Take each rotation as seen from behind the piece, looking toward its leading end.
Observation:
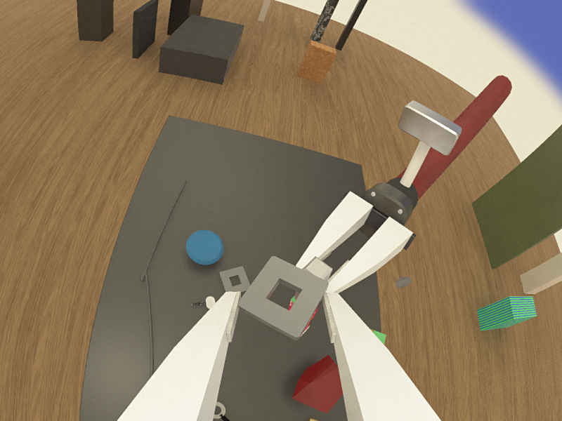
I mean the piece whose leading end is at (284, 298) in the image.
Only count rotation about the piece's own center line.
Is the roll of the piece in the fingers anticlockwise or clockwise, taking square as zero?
Clockwise
